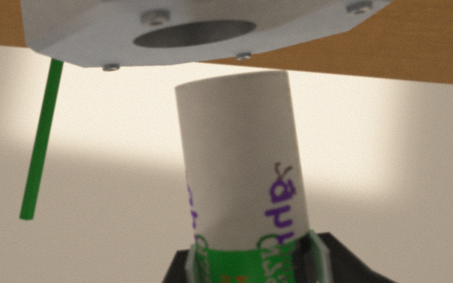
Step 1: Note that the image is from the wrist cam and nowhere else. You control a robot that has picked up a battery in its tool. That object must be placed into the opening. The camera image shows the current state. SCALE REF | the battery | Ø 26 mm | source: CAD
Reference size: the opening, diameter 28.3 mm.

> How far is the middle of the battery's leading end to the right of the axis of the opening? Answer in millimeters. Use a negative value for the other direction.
7
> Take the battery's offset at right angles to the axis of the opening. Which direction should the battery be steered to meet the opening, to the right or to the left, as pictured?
It should be steered to the left.
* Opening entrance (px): (195, 35)
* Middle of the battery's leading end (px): (230, 78)
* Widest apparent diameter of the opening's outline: 125 px
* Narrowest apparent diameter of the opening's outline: 23 px
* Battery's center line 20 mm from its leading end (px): (242, 166)
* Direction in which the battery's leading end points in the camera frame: [-0.13, -0.99, 0.03]
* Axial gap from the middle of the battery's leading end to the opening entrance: 11 mm
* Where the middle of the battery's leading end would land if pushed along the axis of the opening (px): (224, 32)
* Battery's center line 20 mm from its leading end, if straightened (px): (242, 166)
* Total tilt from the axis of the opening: 0 deg
